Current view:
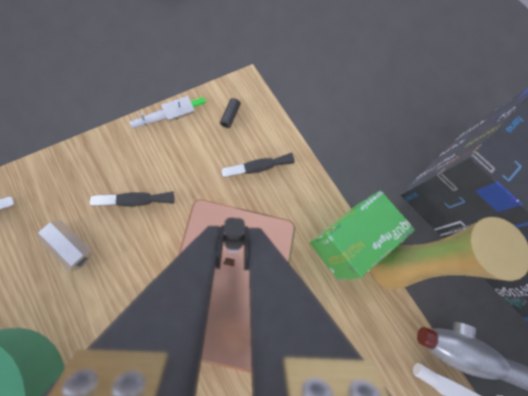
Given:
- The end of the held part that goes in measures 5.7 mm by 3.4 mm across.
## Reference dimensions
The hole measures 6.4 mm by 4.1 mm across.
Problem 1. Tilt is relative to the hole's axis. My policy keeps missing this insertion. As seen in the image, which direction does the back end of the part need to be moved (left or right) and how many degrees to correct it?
Right, 4 degrees

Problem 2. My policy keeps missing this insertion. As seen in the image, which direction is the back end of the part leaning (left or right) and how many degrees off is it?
Left, 4 degrees

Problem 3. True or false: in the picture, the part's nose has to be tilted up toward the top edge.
True

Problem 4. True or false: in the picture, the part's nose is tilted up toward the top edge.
False

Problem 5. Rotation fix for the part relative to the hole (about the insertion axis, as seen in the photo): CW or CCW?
CW

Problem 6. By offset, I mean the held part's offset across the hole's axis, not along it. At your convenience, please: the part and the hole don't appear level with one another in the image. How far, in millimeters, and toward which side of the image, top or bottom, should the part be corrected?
Toward the bottom, 3.6 mm

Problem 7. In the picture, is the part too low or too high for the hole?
It's too high in the picture.

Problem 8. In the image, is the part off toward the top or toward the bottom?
Top
